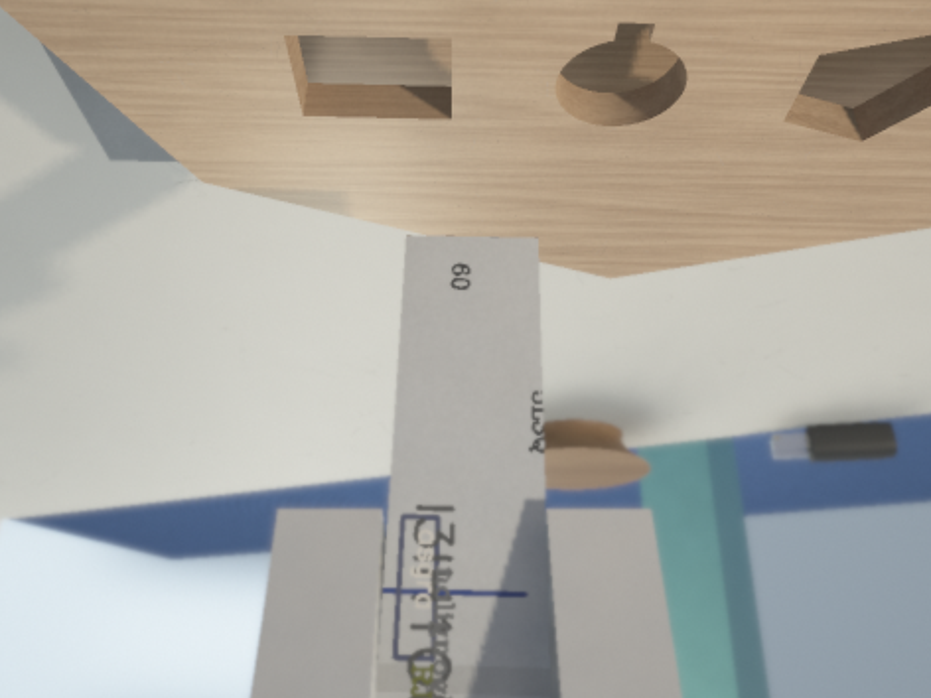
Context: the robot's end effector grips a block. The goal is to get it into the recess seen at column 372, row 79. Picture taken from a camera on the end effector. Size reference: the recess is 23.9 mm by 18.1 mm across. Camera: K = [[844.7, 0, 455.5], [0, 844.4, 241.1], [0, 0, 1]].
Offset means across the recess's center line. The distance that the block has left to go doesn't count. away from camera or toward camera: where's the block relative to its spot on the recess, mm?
away from camera, 10.8 mm
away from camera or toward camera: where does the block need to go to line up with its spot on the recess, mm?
toward camera, 10.8 mm
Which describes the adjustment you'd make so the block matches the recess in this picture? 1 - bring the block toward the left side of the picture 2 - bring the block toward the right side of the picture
1
